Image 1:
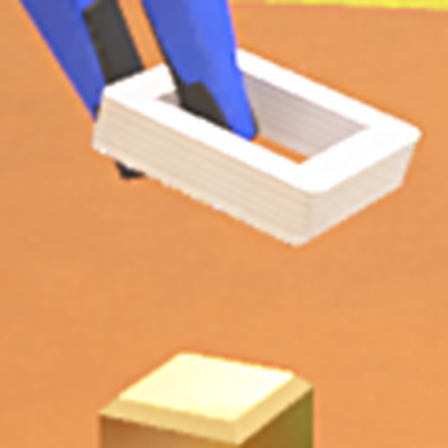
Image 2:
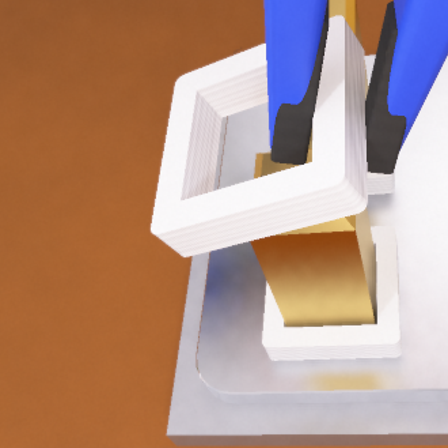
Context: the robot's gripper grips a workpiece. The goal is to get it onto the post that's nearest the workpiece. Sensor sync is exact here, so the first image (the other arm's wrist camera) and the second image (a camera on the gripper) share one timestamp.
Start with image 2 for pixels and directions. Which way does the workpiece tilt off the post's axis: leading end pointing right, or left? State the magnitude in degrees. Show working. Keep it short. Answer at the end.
Leading end at (274, 151)
10 mm back along its center line: (239, 112)
If it were straight, that would be at (259, 106)
The difference has a component of 21.1 px left
At about 6.97 px/mm, that's 21.1 / 6.97 = 3.0 mm
Its top leans asin(3.0 / 10) = 17° that way, so its leading end points right
=> 17° right

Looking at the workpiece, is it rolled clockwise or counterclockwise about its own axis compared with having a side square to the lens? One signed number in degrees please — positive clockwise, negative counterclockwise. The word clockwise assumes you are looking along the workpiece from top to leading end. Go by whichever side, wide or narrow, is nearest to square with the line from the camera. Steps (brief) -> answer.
Across its leading end, its midline runs from (191, 176) to (366, 122)
Square to the camera, that would run from (199, 218) to (349, 83)
So it's rolled about 34° clockwise
=> 34

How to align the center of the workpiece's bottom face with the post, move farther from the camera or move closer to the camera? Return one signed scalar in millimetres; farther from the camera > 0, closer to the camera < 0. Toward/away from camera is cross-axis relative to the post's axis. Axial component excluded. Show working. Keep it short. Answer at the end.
Image 2: leading end at (274, 151), post at (301, 183)
Image 1: leading end at (247, 165), post at (206, 385)
Let g be the gap along the axis, d the offset away from image 2's camera, and s the offset to the right in image 2
s ≈ -2.9 mm
In image 2 it looks 5.9 mm out along the axis: 0.62 g + 0.78 d + 0.01 s = 5.9
In image 1 it looks 28.2 mm out along the axis: 0.92 g - 0.38 d + 0.09 s = 28.2
Solving: g = 25.7 mm, d = -12.8 mm
=> 12.8

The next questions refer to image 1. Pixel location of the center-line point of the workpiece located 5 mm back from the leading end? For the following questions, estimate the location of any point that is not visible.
(258, 130)

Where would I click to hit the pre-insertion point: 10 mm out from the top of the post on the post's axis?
(205, 313)

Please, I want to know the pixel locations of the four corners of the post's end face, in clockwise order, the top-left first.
(119, 396), (182, 353), (292, 374), (231, 420)

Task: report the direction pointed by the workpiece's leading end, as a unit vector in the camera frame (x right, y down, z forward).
[-0.19, 0.81, 0.55]

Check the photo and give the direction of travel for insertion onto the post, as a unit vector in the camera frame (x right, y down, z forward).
[0.08, 0.91, 0.41]

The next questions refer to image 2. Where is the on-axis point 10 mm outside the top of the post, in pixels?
(291, 150)

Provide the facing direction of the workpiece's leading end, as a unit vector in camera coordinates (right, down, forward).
[0.50, 0.50, 0.71]

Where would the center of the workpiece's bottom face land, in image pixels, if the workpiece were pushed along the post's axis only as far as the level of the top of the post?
(302, 240)

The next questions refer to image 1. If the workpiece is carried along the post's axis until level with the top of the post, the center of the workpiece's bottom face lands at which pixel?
(248, 350)
